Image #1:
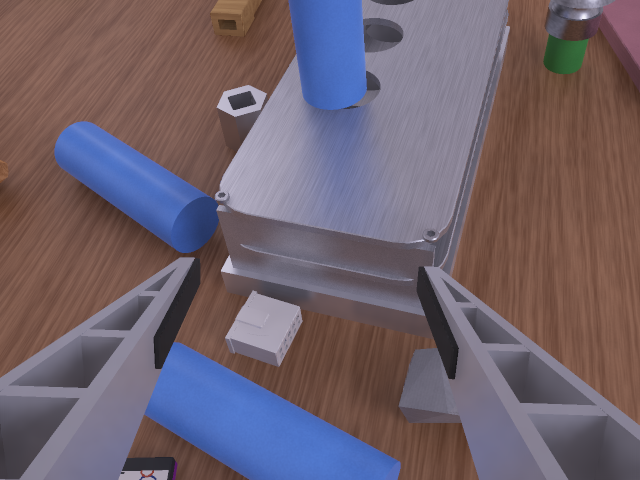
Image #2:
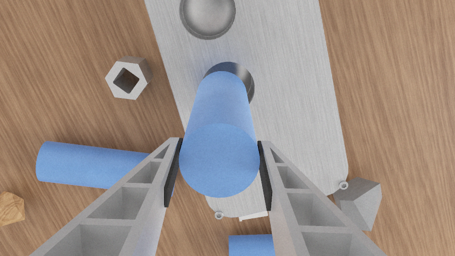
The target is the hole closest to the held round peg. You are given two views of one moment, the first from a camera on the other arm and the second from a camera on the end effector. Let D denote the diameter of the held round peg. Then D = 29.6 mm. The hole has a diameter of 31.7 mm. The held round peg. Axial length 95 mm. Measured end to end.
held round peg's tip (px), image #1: (334, 89)
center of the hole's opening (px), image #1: (345, 87)
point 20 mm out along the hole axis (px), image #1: (343, 49)
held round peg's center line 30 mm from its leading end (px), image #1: (328, 30)
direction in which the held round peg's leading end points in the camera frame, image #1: [0.10, 0.65, 0.75]
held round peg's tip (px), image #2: (221, 95)
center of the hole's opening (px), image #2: (227, 88)
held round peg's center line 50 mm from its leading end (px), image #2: (220, 122)
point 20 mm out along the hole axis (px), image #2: (228, 96)
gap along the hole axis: 0.0005 m
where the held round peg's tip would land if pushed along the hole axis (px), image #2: (221, 95)
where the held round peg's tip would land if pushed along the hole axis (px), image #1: (334, 90)
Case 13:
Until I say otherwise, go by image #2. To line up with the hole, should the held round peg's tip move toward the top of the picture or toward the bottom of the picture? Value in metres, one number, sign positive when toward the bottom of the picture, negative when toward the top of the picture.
-0.0041
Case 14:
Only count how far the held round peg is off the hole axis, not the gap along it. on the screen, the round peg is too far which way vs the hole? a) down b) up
a
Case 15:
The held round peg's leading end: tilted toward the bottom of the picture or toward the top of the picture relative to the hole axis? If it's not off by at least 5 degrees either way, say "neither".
neither
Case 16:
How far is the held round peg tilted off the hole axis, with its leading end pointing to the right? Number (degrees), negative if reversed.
0.9
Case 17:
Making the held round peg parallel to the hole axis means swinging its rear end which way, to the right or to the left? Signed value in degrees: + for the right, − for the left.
0.9
